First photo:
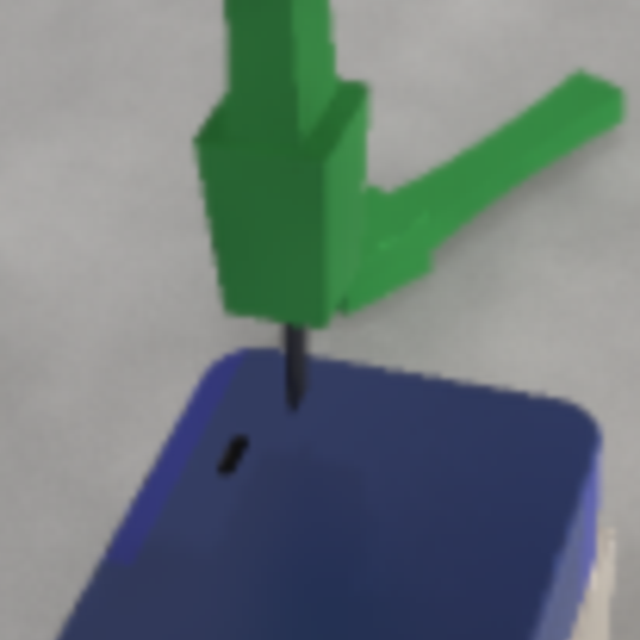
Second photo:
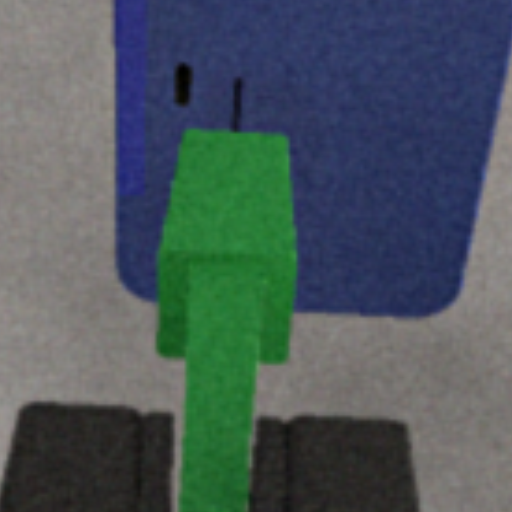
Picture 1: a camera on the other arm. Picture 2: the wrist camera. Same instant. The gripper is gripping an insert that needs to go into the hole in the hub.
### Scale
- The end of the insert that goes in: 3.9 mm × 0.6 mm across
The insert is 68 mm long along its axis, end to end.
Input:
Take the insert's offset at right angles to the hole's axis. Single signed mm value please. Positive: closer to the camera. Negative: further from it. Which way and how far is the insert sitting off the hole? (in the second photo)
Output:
3.0
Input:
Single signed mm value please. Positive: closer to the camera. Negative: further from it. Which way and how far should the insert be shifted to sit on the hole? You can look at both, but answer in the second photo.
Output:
-3.0
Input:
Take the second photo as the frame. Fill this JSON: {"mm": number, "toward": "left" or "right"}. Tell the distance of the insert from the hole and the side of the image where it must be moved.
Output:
{"mm": 4.6, "toward": "left"}
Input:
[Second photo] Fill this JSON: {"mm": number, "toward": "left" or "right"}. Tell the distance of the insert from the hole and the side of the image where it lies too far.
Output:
{"mm": 4.6, "toward": "right"}
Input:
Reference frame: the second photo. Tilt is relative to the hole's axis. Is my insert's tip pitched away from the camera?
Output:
Yes.
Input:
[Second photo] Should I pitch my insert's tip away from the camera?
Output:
No.
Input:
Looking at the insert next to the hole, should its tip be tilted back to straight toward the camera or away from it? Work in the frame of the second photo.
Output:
Its tip should be tilted back toward the camera.
